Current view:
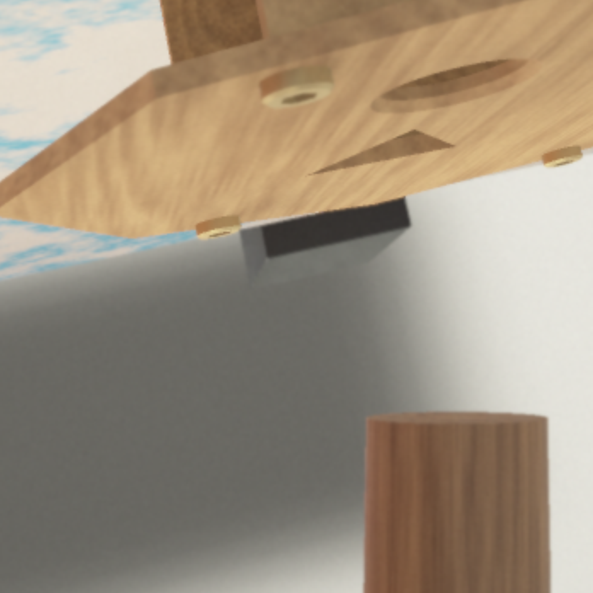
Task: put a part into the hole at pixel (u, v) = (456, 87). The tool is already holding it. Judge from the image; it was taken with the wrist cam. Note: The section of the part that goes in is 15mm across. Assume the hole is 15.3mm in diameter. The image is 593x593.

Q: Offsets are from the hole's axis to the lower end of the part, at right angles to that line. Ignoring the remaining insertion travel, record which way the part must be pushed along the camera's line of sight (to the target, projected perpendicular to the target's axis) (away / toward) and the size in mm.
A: Away, 10.6 mm
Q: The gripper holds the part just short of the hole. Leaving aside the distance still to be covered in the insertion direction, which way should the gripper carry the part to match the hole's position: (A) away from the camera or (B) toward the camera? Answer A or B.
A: A
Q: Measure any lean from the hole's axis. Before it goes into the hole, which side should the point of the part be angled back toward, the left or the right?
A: It should be angled back toward the left.
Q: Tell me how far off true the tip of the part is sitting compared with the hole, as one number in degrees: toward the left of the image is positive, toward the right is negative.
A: -13.7°
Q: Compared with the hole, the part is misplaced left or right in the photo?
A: Left
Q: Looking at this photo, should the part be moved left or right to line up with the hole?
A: It should be moved right.
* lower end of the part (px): (457, 417)
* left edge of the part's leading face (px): (367, 417)
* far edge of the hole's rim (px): (458, 101)
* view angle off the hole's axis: 78.5°
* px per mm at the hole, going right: 10.2
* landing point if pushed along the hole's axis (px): (380, 81)
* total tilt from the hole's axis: 13.7°
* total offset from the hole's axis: 12.6 mm
